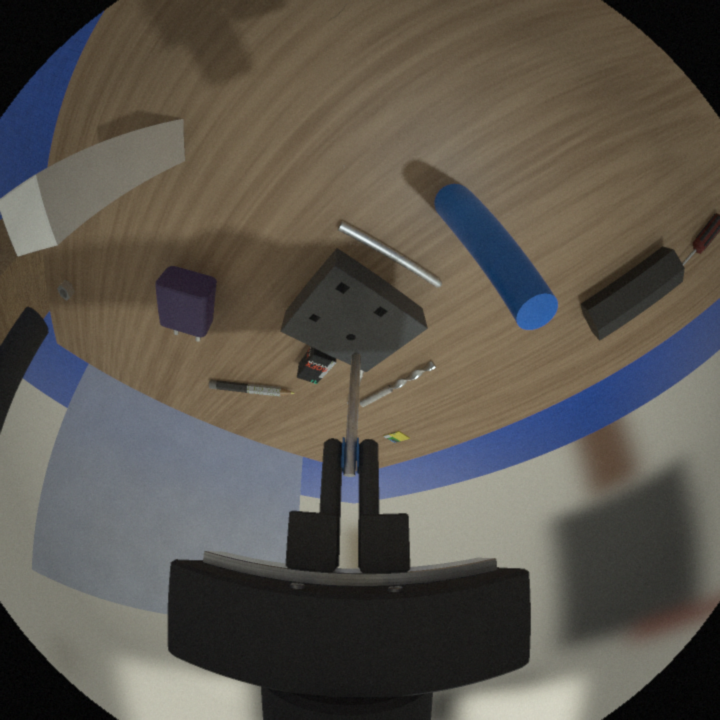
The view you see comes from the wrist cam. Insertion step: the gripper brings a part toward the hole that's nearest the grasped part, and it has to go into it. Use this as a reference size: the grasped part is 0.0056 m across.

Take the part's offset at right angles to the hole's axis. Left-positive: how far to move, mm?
3 mm
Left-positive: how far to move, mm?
3 mm
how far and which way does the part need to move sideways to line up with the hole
3 mm left
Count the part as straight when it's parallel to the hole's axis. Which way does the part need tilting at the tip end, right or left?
Left
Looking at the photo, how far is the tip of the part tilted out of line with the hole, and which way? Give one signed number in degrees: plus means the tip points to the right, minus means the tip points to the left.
3°
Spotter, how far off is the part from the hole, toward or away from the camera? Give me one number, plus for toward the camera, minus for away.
+2 mm
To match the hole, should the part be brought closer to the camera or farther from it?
Farther
